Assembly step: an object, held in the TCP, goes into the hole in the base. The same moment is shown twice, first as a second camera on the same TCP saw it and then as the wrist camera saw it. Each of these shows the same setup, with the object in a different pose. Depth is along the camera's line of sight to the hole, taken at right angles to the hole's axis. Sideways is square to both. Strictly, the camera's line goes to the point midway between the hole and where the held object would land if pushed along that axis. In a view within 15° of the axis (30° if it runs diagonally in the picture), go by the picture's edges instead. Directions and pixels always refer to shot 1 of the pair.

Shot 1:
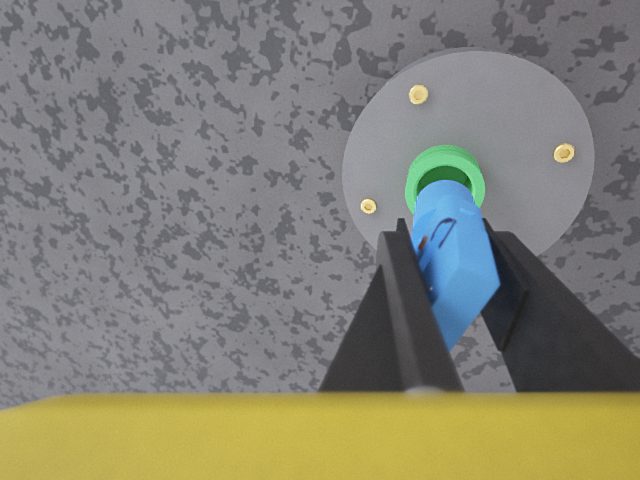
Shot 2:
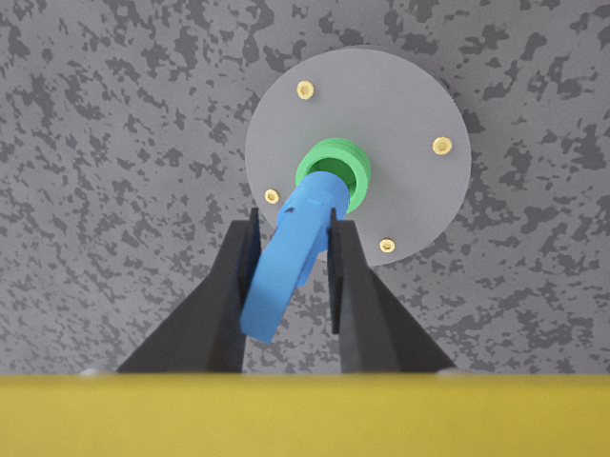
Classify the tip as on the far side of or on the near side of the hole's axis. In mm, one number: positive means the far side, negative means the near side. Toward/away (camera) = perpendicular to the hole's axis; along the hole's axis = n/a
0.1

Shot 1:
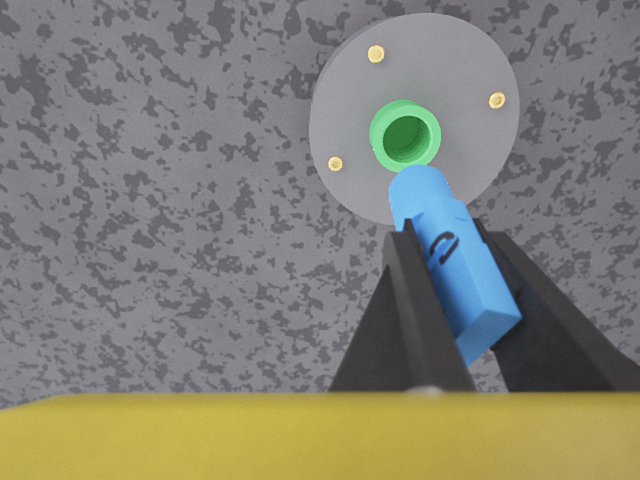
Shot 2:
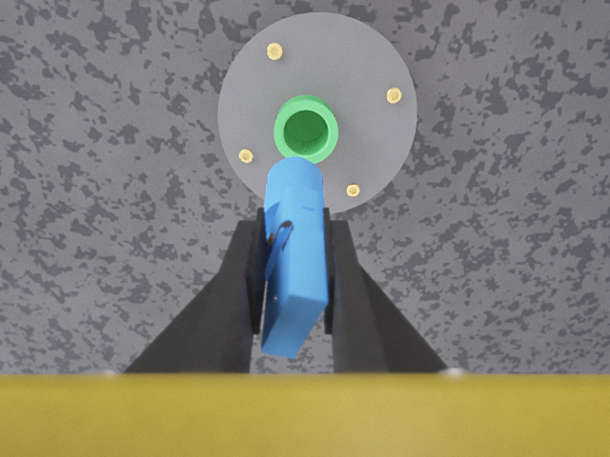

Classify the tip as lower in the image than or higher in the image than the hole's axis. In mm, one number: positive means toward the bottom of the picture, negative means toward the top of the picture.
4.4

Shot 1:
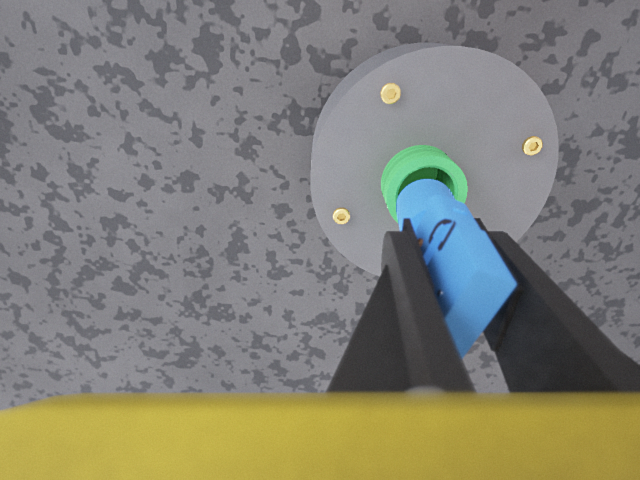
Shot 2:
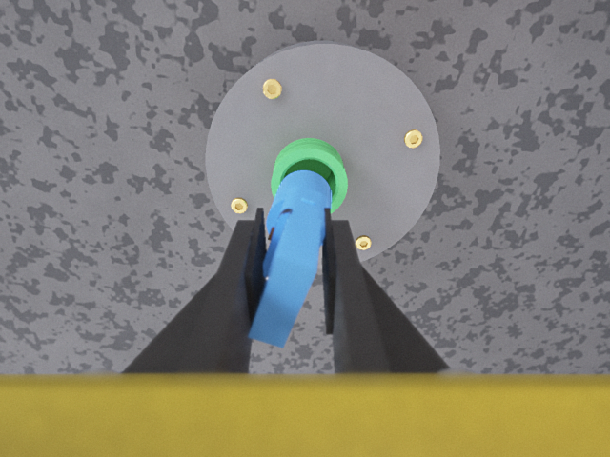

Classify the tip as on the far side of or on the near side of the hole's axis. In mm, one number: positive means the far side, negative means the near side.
0.5
